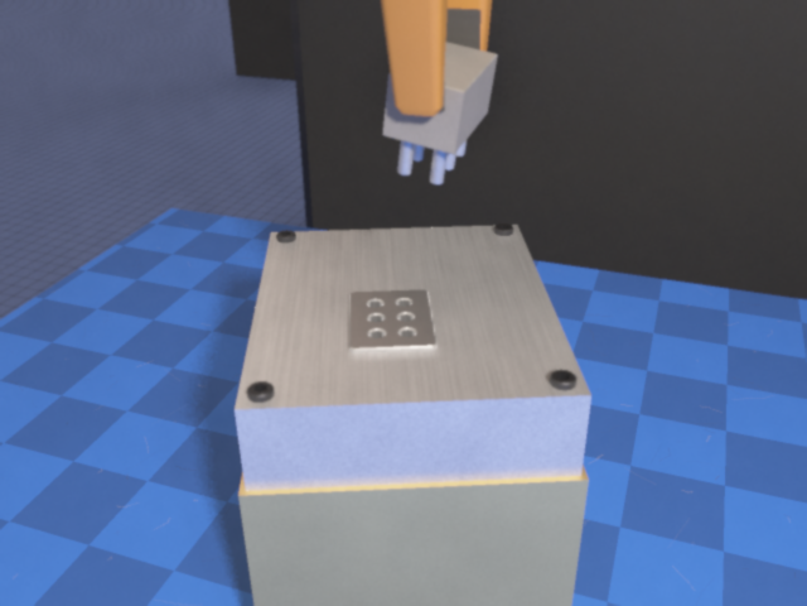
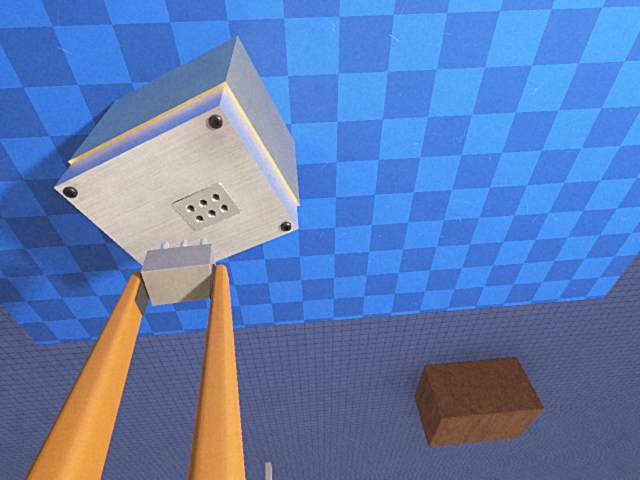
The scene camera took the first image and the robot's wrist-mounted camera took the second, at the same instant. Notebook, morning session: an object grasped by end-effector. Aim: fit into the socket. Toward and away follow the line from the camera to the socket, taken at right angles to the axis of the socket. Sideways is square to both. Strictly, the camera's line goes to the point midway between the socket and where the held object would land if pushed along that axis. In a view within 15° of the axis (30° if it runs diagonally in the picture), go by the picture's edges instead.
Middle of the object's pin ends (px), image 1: (431, 162)
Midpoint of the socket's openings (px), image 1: (391, 317)
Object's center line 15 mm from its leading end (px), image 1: (439, 103)
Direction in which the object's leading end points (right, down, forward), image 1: [-0.10, 0.79, 0.61]
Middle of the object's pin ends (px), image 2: (186, 250)
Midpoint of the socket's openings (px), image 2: (207, 208)
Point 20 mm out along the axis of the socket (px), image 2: (202, 232)
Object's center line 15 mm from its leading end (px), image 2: (182, 270)
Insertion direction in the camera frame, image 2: [-0.09, -0.67, 0.74]
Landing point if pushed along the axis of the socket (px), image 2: (200, 192)
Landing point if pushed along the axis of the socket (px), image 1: (430, 321)

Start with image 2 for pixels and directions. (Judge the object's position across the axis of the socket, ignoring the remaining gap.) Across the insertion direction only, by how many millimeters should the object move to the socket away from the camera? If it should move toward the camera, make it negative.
+9.6 mm

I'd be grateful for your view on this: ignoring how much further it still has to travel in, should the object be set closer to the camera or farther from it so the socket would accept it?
farther

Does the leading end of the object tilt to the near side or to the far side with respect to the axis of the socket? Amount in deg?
10° to the far side

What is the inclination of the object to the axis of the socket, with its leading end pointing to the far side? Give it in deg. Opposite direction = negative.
+10

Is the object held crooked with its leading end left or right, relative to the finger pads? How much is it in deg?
4° left

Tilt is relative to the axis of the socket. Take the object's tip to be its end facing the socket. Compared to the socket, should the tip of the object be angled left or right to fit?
Right.

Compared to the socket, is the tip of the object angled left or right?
Left.

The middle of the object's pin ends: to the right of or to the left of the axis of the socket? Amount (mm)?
5.1 mm left

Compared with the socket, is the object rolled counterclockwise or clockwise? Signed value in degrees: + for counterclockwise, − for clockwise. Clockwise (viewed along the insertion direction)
-24
